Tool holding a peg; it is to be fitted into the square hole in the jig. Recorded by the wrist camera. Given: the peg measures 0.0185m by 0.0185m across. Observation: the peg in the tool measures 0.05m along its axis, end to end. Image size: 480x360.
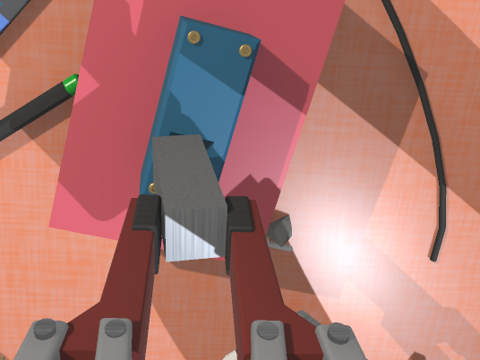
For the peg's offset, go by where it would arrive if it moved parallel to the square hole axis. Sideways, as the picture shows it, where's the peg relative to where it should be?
Too far left

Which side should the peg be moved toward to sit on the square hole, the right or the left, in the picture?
right

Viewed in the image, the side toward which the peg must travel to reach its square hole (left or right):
Right

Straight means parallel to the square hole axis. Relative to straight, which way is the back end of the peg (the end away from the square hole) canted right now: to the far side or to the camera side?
Far side

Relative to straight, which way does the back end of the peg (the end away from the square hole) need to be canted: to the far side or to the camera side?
Camera side

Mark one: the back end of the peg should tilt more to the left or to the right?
left

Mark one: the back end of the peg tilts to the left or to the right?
right

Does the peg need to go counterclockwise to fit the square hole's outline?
No

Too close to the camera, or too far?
Too close.

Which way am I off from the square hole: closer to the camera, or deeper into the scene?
Closer to the camera.
